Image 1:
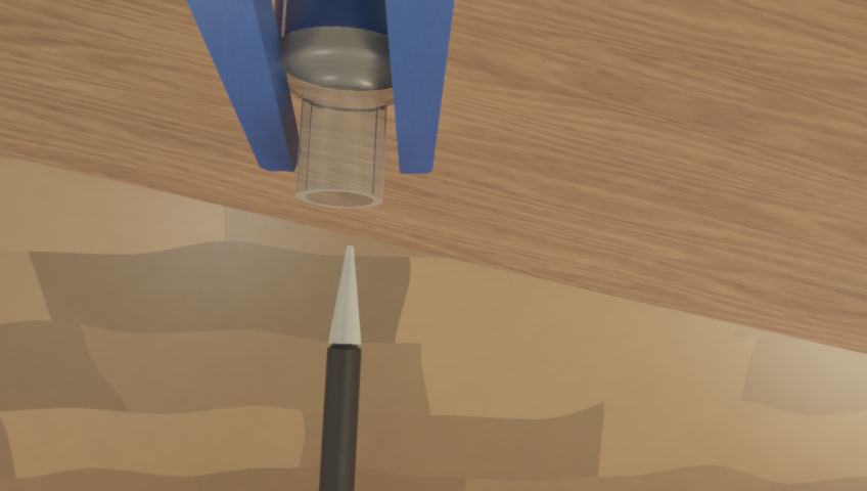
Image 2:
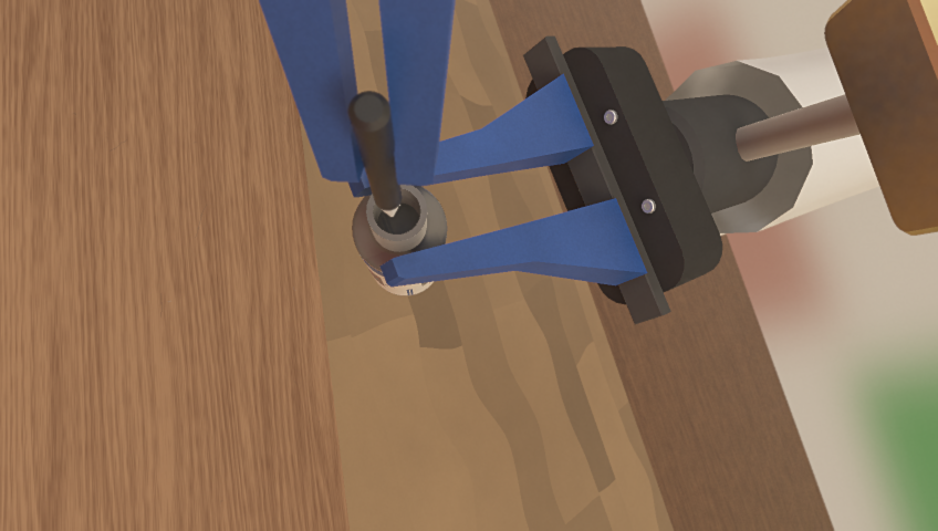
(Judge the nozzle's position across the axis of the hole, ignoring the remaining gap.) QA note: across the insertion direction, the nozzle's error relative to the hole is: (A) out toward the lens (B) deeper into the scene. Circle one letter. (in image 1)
B
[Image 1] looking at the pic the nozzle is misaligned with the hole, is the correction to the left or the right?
to the left
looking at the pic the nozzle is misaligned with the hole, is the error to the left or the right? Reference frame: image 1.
to the right
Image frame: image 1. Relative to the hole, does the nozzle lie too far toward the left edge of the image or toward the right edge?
It lies too far toward the right edge.
